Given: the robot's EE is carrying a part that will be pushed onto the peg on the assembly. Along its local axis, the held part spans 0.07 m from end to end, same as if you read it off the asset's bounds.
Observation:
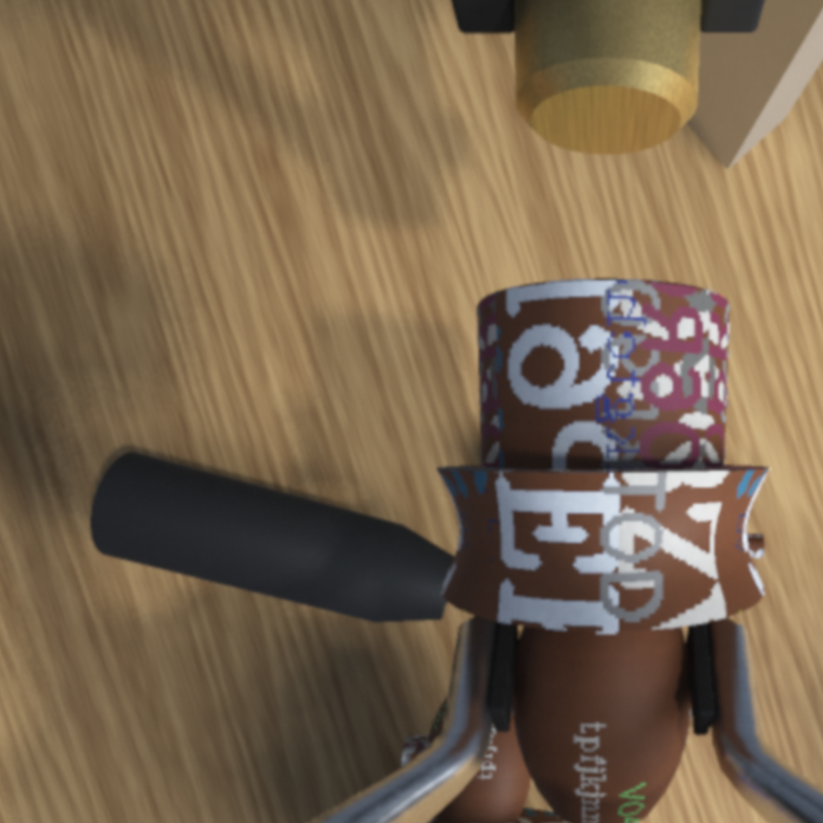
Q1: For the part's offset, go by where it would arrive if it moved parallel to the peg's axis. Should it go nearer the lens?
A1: No

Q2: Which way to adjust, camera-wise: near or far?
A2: Far.
